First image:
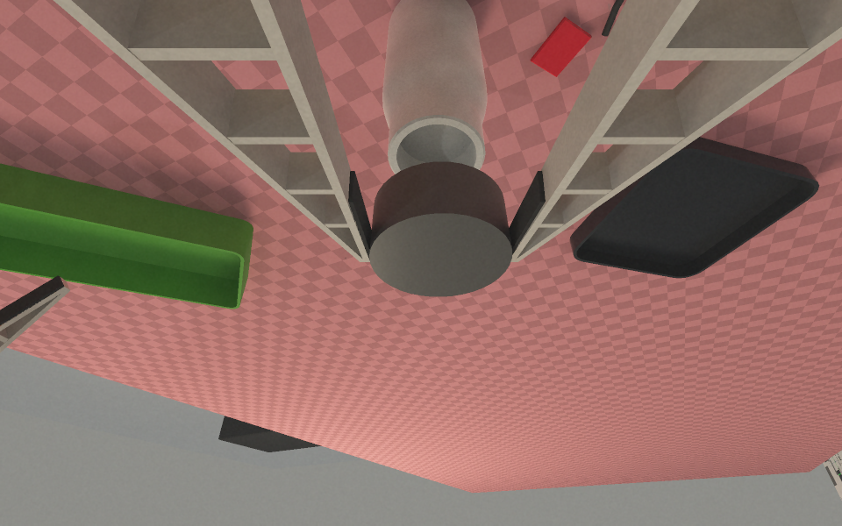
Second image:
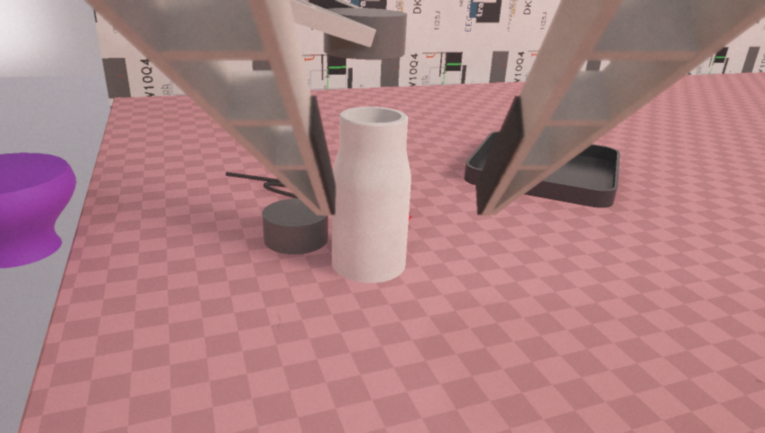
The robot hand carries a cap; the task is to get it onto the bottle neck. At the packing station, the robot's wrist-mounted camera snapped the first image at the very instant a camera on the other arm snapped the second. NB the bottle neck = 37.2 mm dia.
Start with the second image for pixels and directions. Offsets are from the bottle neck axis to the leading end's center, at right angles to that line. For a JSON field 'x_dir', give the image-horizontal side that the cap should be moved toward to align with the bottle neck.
right

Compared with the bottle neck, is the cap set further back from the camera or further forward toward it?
Further back

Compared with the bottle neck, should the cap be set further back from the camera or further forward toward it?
Further forward

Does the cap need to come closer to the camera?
Yes.
